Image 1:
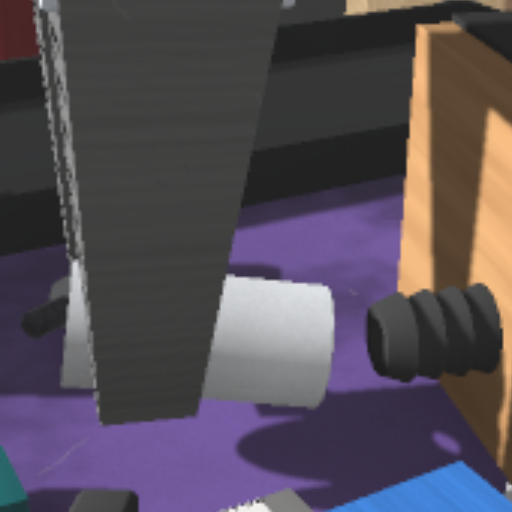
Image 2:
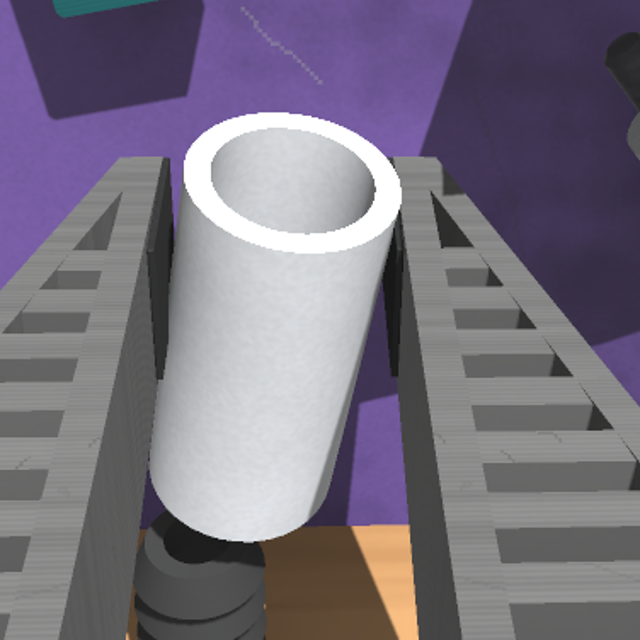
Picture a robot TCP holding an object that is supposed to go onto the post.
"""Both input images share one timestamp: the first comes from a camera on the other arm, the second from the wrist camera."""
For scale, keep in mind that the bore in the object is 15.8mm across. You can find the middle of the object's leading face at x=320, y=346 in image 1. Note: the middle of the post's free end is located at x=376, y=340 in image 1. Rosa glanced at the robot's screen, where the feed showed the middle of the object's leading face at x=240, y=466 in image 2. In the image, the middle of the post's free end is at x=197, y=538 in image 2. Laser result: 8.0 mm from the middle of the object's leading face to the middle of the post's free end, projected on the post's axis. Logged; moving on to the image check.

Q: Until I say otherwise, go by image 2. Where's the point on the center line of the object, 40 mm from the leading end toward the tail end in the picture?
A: x=290, y=197
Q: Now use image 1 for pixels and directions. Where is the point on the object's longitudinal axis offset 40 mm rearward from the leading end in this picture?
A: x=81, y=324
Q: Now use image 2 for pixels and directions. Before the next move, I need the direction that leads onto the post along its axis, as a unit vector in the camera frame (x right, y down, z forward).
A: [-0.02, 0.87, 0.48]
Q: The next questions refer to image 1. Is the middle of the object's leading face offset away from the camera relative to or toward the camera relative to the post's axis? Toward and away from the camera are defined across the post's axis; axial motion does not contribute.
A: away
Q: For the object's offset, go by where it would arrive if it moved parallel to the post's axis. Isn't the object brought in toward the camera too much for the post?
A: No
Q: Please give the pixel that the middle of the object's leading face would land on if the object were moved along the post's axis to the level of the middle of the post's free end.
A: x=366, y=341
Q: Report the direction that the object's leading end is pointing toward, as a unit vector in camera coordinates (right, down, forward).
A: [0.98, 0.10, 0.16]
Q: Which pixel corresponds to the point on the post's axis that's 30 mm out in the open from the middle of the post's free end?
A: x=198, y=360
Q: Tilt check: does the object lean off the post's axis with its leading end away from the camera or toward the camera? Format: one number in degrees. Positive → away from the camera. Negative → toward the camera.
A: -2.9
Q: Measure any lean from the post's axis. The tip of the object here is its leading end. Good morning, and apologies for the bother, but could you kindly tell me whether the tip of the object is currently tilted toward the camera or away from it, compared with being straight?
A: Toward
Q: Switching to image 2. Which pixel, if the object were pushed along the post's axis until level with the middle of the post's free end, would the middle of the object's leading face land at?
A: x=242, y=518
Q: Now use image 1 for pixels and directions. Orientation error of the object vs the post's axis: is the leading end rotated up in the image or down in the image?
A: down
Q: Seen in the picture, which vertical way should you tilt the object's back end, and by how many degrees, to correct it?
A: Down, 11.6°
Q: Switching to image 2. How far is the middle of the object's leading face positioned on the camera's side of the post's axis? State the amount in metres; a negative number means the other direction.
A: -0.0026
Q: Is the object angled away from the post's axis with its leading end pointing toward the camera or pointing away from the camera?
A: away
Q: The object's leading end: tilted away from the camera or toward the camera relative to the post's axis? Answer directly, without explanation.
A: away
